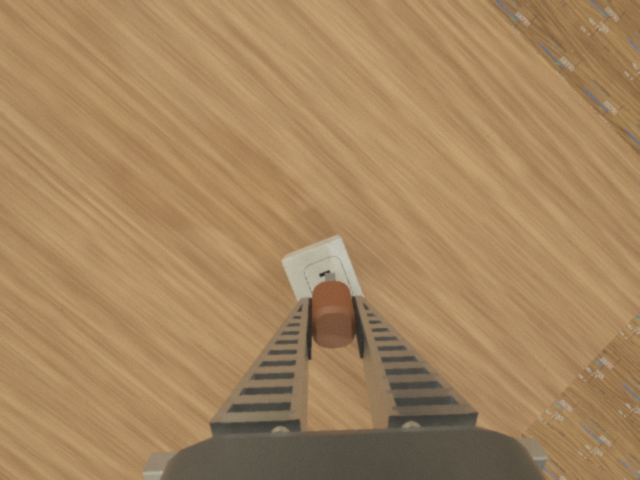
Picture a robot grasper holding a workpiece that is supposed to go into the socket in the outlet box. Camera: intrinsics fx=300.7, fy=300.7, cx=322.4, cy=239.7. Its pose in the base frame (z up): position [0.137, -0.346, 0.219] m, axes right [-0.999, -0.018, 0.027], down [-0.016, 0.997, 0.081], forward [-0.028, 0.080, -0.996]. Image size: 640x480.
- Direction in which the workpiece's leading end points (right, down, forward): [-0.02, -0.37, 0.93]
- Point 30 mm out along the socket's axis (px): [331, 295]

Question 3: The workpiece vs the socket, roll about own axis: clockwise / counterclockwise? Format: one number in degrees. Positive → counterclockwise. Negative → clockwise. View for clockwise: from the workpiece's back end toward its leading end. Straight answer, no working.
-19.2
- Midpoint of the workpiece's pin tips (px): [330, 282]
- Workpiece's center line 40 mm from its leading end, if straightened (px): [334, 300]

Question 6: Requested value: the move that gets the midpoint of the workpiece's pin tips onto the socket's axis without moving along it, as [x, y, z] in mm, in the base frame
[0.8, 0.8, 0.0]

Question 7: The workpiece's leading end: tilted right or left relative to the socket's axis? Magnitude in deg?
Right, 0.4°
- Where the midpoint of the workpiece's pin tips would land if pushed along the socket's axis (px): [329, 281]
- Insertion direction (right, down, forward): [-0.03, -0.08, 1.00]

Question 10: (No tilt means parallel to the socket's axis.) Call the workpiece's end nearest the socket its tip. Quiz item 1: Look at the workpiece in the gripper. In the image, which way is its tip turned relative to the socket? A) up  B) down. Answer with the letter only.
A

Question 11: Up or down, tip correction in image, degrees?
Down 17.3°

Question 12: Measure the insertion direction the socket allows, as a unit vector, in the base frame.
[0.00, 0.00, -1.00]
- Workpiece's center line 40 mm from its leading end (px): [333, 323]

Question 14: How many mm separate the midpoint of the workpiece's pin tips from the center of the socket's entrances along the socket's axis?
Hard to tell when looking along the axis: probably 0 to 9 mm. A look from the side would settle it.
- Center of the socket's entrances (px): [328, 282]
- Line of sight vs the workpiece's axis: 30.1°
